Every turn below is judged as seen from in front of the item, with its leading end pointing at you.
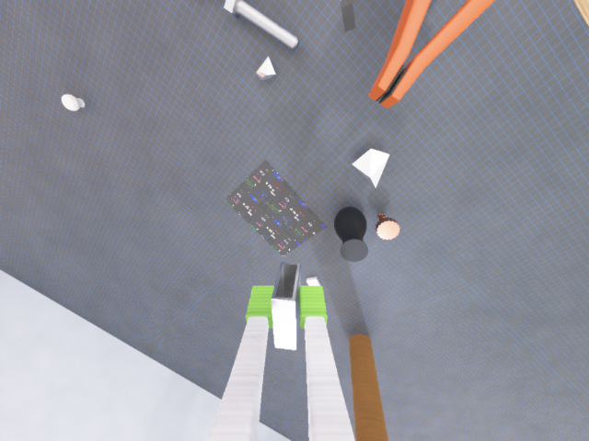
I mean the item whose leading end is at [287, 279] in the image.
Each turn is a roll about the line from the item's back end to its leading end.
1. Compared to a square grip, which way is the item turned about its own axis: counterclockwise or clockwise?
clockwise
